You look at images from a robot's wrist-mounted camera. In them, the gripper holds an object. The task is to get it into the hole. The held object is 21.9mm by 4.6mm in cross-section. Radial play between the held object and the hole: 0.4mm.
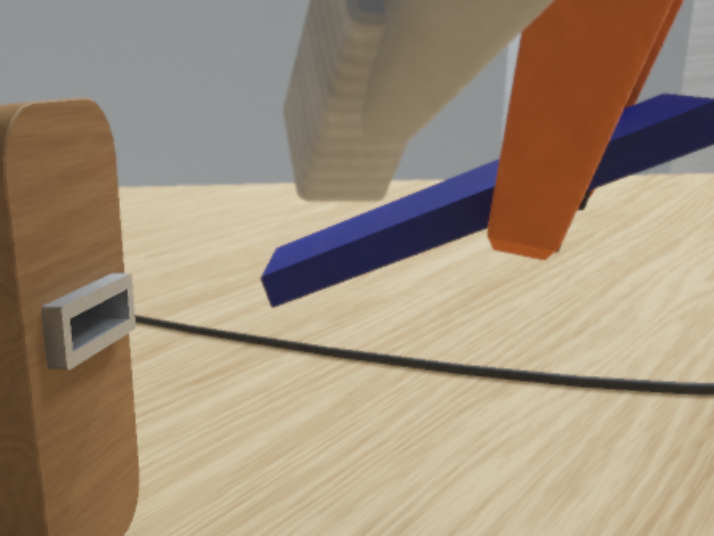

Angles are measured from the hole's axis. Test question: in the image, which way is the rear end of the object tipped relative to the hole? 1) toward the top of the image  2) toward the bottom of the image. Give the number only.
1
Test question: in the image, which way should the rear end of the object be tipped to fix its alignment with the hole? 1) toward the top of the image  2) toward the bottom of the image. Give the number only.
2
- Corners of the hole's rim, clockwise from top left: (69, 318), (127, 288), (129, 318), (73, 352)
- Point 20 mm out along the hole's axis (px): (213, 320)
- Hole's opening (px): (101, 318)
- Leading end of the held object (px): (273, 276)
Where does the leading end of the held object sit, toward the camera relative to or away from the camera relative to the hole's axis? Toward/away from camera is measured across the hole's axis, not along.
Toward
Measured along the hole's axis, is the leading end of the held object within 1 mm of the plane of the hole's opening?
No
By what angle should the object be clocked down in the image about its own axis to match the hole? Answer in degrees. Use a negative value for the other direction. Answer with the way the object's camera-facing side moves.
-3
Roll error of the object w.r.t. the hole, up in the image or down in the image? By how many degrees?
3° down
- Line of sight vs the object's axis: 81°
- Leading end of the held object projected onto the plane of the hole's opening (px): (84, 277)
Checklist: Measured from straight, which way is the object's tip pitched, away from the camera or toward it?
The tip is pitched 5° toward the camera.
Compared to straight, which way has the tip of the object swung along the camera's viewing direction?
Toward the camera
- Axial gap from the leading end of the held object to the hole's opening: 31 mm
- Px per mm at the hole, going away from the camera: 2.5
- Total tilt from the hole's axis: 22°
